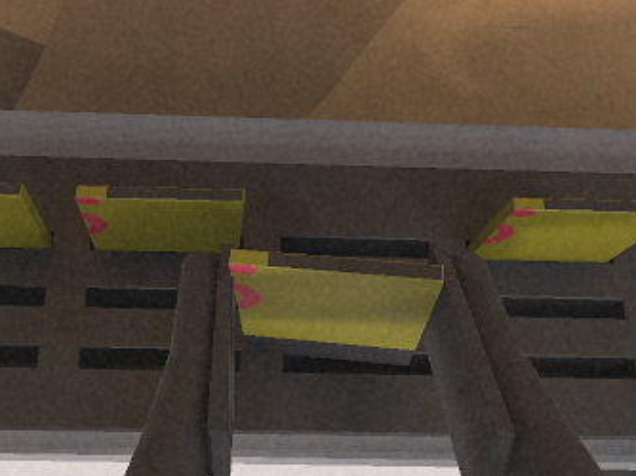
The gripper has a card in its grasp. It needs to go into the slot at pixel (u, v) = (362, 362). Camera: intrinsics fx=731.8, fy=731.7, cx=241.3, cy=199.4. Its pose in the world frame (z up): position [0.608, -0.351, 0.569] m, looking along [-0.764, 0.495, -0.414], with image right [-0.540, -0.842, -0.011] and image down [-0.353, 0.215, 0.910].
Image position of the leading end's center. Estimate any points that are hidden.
(326, 351)

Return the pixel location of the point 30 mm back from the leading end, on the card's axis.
(334, 271)

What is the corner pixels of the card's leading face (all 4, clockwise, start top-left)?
(248, 337), (408, 352), (407, 366), (247, 350)

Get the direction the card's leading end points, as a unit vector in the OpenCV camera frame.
[0.07, 0.49, 0.87]

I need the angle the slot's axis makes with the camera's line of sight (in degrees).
17 degrees

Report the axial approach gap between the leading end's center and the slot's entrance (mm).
5.3 mm

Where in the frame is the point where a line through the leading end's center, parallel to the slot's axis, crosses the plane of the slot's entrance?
(321, 359)

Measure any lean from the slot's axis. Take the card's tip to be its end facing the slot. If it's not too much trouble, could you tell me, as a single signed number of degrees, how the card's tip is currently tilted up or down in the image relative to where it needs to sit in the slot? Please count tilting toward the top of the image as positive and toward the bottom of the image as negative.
-5°

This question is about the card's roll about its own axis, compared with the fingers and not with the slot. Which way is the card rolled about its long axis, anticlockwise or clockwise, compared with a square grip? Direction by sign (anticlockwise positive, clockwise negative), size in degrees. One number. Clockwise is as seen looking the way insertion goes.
-6

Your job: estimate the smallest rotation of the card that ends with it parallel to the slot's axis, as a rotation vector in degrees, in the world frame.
[-3, -4, -7]

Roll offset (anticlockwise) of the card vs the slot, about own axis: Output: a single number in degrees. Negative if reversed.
-6

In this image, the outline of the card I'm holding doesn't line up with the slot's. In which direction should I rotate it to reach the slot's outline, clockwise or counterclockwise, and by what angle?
Counterclockwise, 6°.

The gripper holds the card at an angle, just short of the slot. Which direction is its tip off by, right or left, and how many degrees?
Right, 7 degrees

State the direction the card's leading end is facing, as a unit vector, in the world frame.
[-0.88, 0.47, 0.08]

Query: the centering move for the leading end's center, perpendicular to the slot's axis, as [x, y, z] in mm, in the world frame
[-3.6, -5.2, 0.4]

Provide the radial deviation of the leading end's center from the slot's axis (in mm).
6.3 mm
